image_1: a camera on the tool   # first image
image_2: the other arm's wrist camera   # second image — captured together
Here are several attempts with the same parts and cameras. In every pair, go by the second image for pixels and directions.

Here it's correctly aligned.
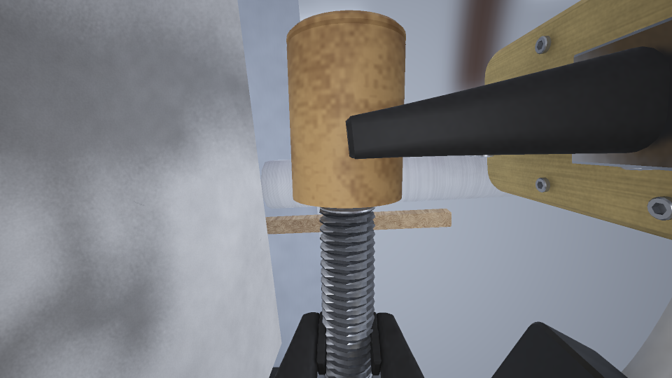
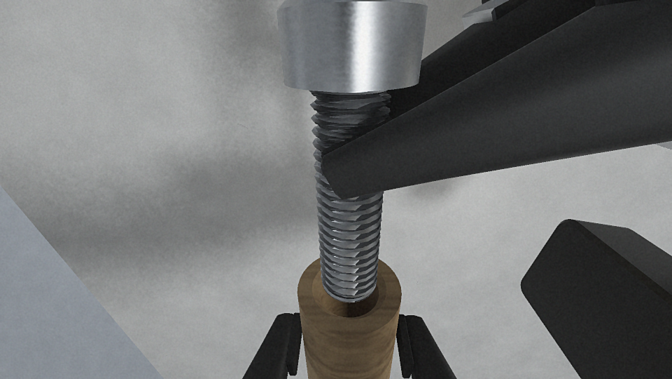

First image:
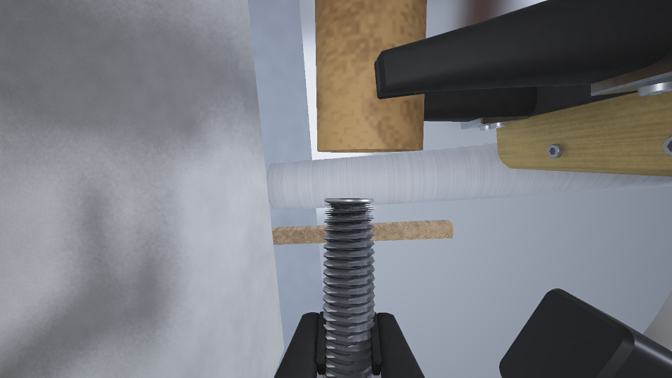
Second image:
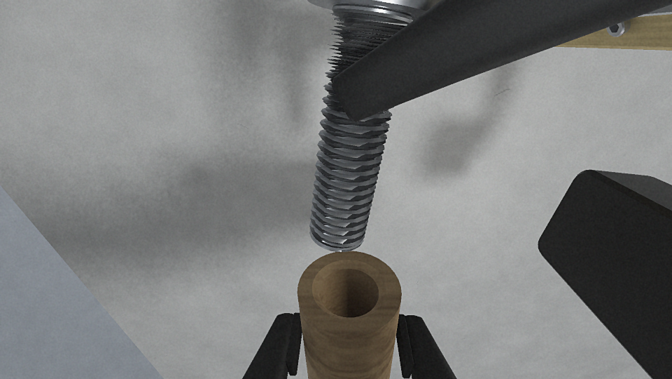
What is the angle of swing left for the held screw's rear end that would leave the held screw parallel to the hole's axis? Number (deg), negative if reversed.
+8
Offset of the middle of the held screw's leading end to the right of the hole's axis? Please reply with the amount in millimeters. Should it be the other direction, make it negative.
-3.4

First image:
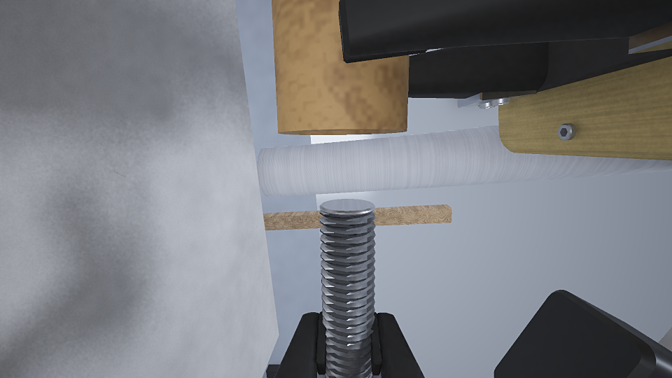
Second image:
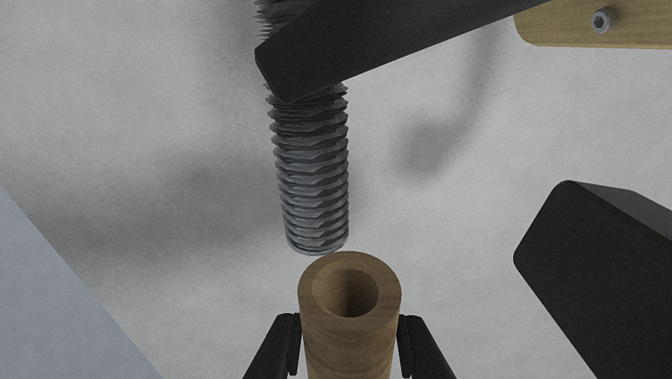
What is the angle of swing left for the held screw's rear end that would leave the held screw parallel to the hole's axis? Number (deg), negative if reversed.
-1
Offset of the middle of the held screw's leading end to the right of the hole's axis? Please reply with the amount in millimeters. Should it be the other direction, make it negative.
-8.0
